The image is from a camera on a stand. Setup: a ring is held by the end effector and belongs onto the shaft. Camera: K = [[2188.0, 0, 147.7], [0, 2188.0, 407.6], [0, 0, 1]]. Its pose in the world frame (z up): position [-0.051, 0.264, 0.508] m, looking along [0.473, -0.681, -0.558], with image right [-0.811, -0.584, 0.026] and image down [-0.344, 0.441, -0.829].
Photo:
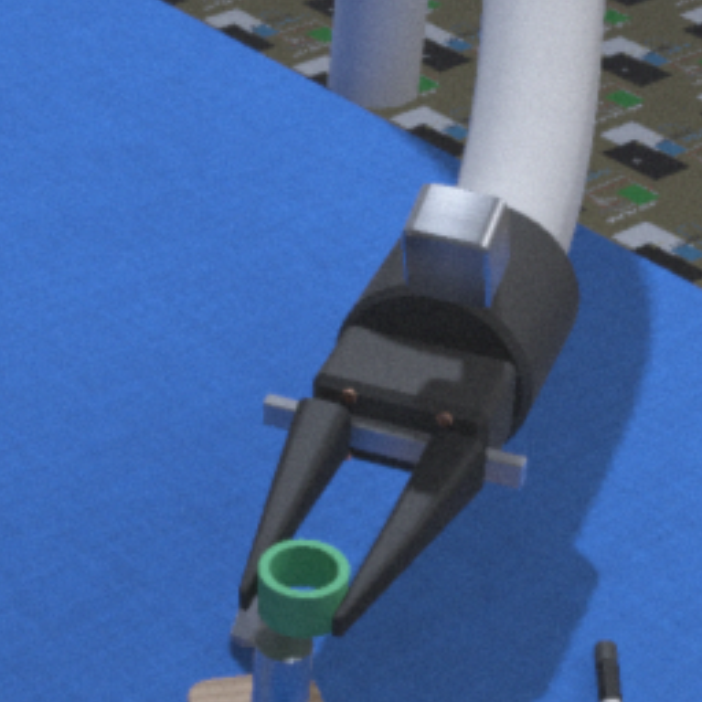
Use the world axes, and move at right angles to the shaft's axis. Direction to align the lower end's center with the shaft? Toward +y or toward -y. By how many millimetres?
+y, 4 mm
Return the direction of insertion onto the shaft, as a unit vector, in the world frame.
[0.00, 0.00, -1.00]
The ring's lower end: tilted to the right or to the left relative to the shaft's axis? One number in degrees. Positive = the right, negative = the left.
2
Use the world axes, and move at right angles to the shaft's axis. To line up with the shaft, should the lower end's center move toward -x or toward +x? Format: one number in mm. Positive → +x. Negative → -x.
3
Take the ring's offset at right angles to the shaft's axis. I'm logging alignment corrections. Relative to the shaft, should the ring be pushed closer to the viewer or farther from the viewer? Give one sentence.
It should be pushed closer to the viewer.
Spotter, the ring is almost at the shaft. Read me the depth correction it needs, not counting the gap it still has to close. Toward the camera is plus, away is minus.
+2 mm
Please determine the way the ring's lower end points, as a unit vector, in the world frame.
[-0.01, -0.04, -1.00]
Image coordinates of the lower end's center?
(302, 609)
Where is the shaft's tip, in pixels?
(284, 642)
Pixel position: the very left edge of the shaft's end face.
(255, 640)
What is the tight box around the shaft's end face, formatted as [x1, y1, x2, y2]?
[255, 623, 313, 662]
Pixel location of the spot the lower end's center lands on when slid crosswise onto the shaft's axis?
(286, 612)
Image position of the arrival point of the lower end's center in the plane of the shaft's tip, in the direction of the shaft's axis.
(299, 639)
